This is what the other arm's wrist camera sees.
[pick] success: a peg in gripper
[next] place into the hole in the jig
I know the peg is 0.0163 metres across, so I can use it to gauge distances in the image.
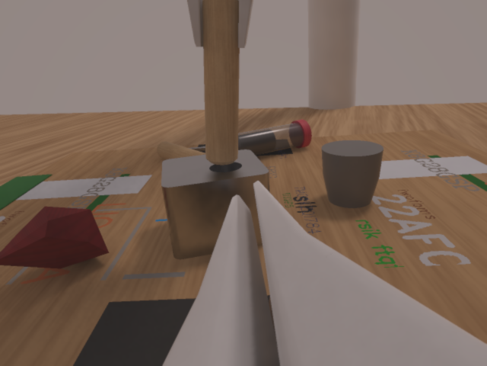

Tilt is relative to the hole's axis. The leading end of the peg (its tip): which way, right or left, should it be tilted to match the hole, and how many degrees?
Right, 5°

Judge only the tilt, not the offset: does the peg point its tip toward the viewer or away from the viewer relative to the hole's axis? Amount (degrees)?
Away, 1°

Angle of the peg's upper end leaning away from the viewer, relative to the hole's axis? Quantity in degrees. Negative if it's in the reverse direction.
-1

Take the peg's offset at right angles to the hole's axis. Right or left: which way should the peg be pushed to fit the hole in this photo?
It should be pushed to the right.

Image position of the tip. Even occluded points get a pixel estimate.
(221,161)

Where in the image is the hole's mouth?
(225,166)

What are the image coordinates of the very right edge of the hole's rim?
(241,165)

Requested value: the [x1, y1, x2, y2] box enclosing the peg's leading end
[209, 157, 233, 164]

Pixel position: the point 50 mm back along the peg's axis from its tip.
(221,56)

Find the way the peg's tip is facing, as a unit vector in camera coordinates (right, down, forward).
[-0.02, 0.93, 0.37]

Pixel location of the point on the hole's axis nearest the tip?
(225,161)

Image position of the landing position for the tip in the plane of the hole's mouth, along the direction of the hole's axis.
(222,166)

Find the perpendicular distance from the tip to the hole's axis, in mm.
2.2 mm
